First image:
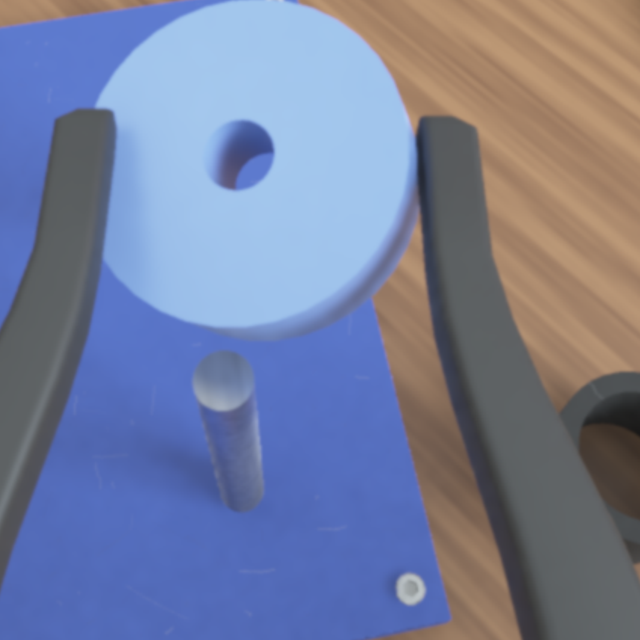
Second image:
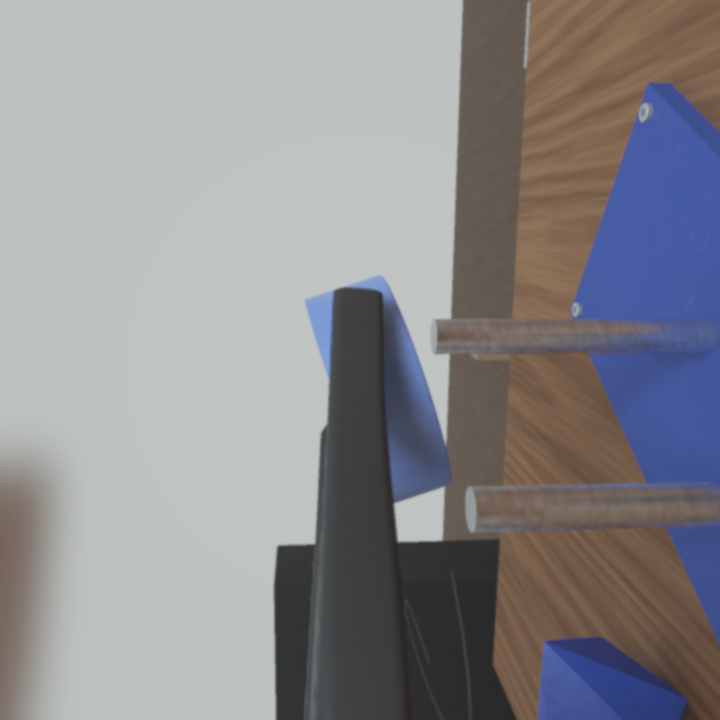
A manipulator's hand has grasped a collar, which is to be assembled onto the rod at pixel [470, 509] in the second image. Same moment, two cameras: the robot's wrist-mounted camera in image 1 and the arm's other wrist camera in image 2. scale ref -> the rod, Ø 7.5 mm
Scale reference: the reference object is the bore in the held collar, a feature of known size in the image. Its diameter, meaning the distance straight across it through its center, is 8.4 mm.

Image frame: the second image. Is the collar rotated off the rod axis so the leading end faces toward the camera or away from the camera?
toward
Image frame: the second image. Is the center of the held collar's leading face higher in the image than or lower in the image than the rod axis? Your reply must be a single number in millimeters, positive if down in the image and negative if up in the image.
-22.1
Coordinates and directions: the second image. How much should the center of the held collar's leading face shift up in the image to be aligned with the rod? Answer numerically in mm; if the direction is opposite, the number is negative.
-22.1
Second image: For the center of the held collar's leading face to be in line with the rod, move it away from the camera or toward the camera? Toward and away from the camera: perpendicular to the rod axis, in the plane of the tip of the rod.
toward
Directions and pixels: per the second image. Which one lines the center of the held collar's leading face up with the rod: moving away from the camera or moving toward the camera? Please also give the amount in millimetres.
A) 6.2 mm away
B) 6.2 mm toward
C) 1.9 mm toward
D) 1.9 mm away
B
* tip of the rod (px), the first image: (223,379)
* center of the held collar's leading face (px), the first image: (268,185)
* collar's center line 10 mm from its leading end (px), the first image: (247,163)
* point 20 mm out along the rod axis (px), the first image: (213,320)
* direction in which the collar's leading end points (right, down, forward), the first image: [0.23, 0.31, 0.92]
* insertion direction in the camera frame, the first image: [0.00, 0.53, 0.85]
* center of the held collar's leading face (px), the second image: (413,379)
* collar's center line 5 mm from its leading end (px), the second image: (386,388)
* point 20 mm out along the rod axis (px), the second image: (349,512)
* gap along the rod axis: 7.9 mm
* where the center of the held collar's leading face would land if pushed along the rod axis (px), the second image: (458,379)
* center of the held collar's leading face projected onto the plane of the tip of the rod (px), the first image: (269,213)
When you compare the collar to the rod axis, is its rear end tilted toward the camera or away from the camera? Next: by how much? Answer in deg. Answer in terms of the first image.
12 degrees toward
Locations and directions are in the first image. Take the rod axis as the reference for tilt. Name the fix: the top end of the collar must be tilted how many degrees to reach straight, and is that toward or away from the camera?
12 degrees away from the camera
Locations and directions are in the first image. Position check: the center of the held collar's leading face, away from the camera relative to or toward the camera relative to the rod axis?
away
